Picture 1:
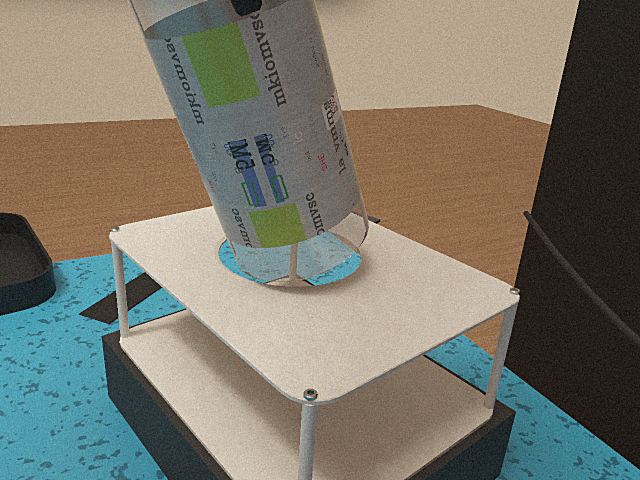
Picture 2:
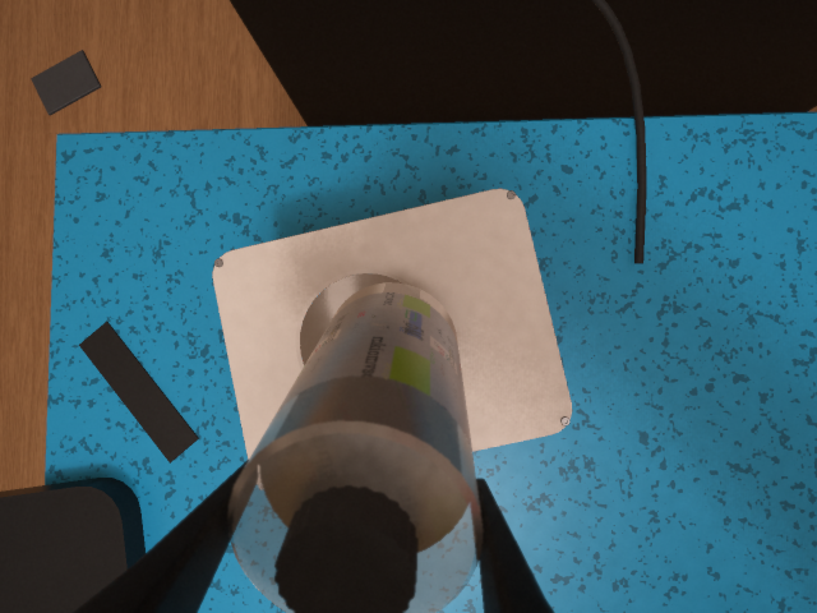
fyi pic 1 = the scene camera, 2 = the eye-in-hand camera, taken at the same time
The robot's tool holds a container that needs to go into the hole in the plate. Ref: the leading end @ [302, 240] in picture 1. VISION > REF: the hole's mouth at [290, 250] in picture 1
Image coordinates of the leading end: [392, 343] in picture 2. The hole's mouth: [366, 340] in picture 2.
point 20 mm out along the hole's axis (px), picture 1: [292, 213]
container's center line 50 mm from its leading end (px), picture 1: [271, 145]
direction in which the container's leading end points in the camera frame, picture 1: [0.25, 0.81, 0.54]
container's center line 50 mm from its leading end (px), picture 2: [383, 389]
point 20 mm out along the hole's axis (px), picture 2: [360, 341]
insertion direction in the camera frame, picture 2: [0.06, 0.06, 1.00]
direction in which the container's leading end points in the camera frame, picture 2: [0.04, -0.29, 0.95]
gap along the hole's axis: 12 mm
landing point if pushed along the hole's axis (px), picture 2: [394, 343]
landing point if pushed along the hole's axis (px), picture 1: [301, 263]
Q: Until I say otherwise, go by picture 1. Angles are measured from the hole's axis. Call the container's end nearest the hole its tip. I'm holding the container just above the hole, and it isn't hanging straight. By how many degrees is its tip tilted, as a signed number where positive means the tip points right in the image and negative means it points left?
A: 18°
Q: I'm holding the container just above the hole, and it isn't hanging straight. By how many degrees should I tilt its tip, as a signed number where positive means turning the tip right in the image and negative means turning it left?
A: -18°
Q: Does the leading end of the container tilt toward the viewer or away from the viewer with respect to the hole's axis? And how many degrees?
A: away, 10 degrees
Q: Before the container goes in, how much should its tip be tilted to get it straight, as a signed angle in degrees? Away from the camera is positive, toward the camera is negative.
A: -10°
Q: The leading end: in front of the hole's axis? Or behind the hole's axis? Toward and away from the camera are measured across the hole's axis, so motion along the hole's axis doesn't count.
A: in front
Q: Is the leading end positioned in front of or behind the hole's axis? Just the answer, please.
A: in front
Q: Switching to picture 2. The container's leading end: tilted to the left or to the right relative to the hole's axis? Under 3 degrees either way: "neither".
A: neither
